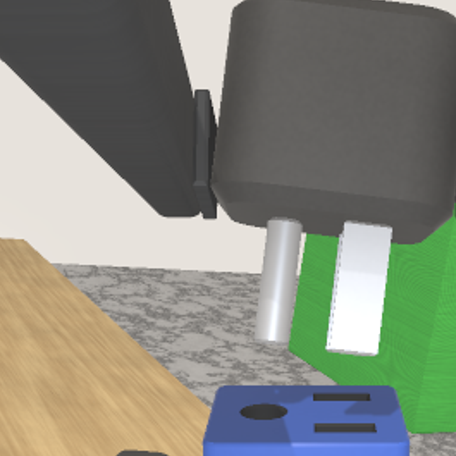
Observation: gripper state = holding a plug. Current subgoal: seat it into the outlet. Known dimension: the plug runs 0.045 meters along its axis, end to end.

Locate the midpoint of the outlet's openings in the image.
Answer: (306, 411)
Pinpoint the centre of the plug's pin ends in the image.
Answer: (313, 349)
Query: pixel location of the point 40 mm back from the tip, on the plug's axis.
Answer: (347, 62)
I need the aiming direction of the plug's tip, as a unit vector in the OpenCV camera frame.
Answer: [-0.12, 0.99, -0.02]
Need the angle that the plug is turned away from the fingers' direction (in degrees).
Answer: 80°
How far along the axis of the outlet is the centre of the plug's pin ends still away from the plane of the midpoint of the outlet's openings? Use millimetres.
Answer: 8.6 mm
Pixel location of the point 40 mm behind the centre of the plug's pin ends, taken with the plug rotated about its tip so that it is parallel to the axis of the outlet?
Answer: (313, 47)
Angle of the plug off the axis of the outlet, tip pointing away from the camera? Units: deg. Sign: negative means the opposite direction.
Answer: -17
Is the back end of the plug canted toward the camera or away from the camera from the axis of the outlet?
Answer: Away
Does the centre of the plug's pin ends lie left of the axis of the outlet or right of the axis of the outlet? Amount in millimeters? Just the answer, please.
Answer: Right, 0.9 mm
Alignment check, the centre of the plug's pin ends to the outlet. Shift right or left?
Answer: Left
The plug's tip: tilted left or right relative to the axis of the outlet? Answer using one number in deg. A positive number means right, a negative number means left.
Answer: -7
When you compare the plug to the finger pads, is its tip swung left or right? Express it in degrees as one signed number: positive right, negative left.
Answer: -7
